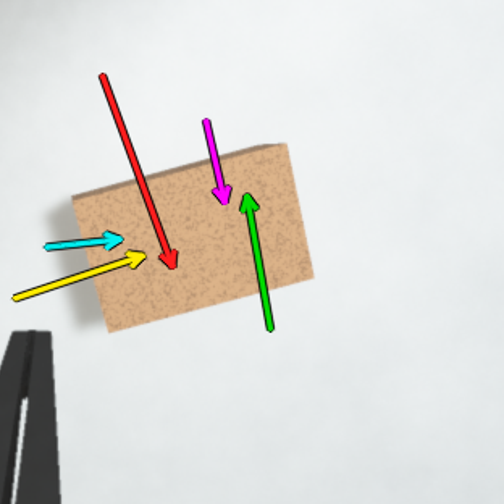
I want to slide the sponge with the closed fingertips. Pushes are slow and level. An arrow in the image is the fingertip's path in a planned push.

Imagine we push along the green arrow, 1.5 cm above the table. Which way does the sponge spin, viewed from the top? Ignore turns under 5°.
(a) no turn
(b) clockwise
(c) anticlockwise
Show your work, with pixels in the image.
The push goes from [270, 329] to [247, 196].
In the image, it goes mostly up.
The center of mass is at [186, 234].
The push's line passes right of the center of mass.
Pushing up, right of the center of mass, turns it counterclockwise.
Answer: c
